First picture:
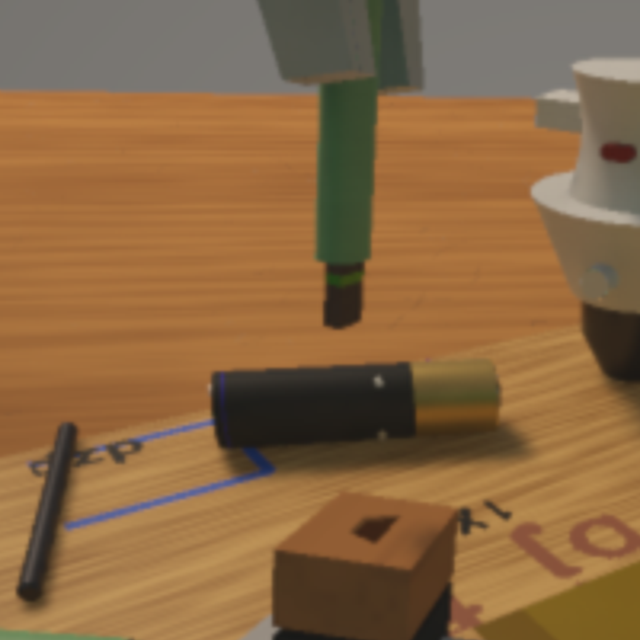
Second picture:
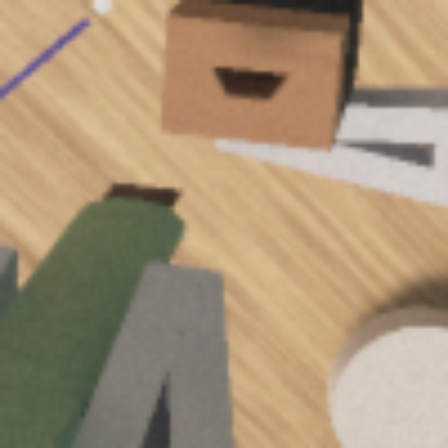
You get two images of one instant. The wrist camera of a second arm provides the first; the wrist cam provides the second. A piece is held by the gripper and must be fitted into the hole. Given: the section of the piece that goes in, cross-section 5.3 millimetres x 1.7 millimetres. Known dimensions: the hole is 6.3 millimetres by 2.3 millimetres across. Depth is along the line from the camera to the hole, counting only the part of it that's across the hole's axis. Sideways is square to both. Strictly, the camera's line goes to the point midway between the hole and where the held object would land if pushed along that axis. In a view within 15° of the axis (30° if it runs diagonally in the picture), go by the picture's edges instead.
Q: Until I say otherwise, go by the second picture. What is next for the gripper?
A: Move the piece 2.2 mm right and 6.6 mm closer to the camera. Then guide it straight in.
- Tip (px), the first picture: [340, 324]
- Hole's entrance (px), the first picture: [373, 526]
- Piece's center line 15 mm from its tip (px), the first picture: [348, 127]
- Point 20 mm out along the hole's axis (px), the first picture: [386, 272]
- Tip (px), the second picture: [148, 196]
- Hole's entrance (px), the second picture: [249, 84]
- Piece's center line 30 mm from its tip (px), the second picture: [23, 391]
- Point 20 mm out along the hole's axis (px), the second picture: [203, 164]
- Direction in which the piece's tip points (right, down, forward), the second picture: [0.06, -0.27, 0.96]
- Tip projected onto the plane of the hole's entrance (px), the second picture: [188, 133]
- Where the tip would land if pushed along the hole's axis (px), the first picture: [334, 499]
